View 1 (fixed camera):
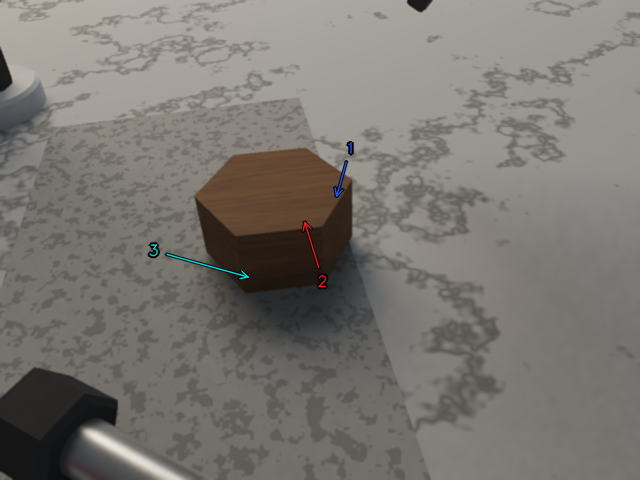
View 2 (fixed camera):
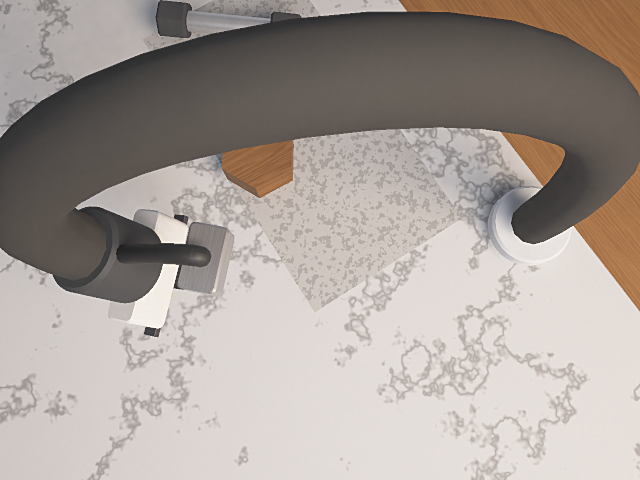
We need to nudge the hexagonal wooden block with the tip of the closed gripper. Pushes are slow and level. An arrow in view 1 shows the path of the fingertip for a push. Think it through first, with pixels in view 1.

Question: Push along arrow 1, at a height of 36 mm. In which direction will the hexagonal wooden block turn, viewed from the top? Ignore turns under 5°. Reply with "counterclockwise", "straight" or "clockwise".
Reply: Center of mass: (277, 216)
Path: (346, 161) to (336, 196)
Looking along the push, its line passes 35 mm left of the center of mass.
Pushing on the left turns it clockwise.
Answer: clockwise
